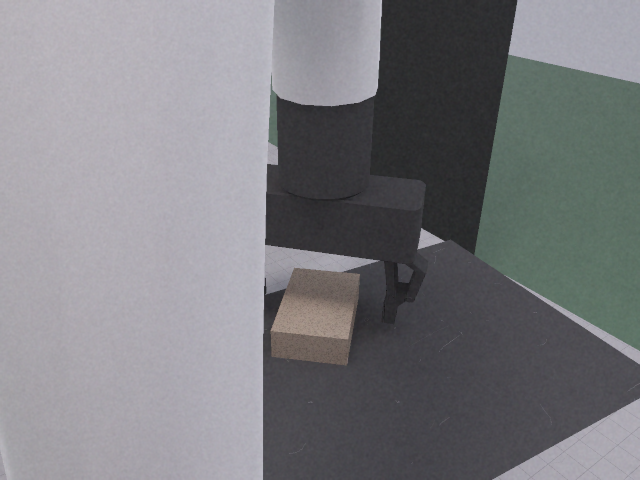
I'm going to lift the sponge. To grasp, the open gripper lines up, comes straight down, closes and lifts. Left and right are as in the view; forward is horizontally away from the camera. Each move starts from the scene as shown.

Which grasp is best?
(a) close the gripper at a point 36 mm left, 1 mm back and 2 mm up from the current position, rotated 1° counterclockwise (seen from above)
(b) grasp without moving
(b)

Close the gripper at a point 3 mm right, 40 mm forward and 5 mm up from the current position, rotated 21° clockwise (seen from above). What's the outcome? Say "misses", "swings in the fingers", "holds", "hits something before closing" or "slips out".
slips out

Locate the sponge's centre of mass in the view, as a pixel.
(318, 312)

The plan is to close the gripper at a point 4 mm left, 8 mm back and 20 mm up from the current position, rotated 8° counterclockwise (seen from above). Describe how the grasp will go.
The fingers miss it, and close on air.

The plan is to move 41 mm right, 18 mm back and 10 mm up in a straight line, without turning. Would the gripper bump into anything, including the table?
Yes

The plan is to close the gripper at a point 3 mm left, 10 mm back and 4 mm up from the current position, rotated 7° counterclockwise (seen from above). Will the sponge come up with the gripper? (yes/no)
yes
